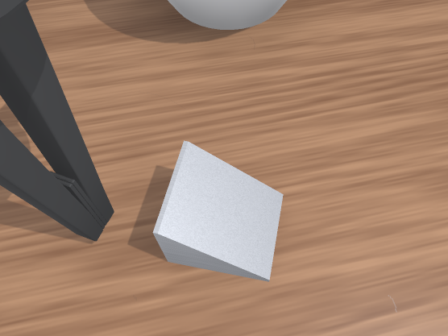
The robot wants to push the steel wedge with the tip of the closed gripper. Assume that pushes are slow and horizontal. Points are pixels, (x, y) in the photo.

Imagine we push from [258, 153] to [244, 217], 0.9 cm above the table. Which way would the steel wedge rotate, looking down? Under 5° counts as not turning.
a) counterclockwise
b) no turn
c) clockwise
c

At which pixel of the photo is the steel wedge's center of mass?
[213, 214]
